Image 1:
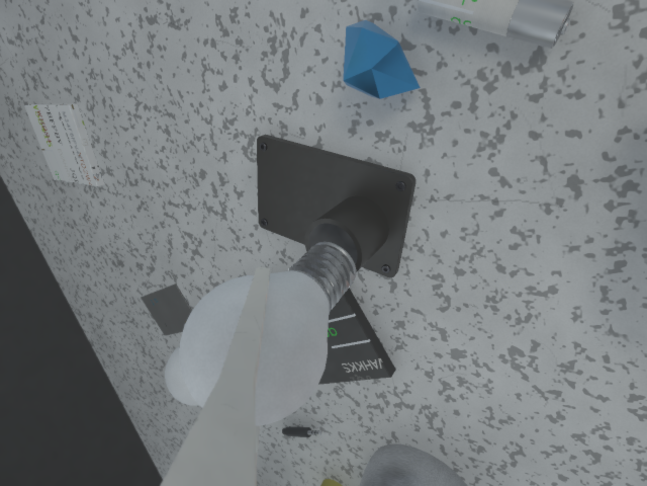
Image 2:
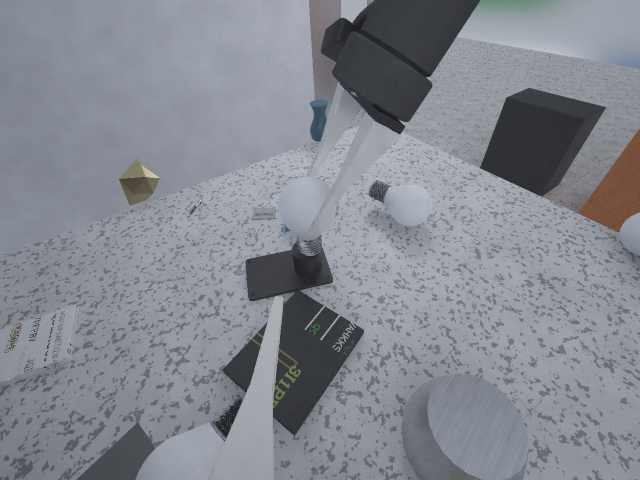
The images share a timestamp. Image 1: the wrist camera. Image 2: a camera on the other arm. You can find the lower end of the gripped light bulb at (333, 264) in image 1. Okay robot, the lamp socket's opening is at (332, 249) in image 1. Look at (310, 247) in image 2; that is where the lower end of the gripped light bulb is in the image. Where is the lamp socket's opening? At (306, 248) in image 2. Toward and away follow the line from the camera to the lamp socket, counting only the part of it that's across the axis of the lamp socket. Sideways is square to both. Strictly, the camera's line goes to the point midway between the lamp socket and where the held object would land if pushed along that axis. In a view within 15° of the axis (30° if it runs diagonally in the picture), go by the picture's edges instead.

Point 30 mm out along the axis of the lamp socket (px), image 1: (296, 280)
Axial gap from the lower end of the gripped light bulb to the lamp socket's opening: 5 mm
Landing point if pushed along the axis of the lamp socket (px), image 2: (310, 250)
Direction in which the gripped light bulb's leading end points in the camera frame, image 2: [0.01, 0.66, 0.76]

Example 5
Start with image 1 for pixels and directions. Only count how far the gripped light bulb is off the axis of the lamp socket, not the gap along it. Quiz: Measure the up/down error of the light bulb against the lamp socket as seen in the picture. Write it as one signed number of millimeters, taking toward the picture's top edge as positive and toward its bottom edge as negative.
-6 mm

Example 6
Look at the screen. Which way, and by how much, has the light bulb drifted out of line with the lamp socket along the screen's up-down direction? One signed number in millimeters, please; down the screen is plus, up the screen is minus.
+6 mm

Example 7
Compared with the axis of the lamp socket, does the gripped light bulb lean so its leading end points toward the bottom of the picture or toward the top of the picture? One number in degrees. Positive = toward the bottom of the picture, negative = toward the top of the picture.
-3

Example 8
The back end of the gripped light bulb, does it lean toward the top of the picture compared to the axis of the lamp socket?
No
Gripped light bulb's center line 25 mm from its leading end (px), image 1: (303, 295)
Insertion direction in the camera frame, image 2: [0.04, 0.71, 0.70]

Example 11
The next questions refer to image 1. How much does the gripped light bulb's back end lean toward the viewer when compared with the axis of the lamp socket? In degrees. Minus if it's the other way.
-3

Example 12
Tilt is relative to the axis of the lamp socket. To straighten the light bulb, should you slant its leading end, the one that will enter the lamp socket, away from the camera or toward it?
away
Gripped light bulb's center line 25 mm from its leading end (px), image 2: (309, 231)
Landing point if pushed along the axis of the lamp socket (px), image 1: (338, 259)
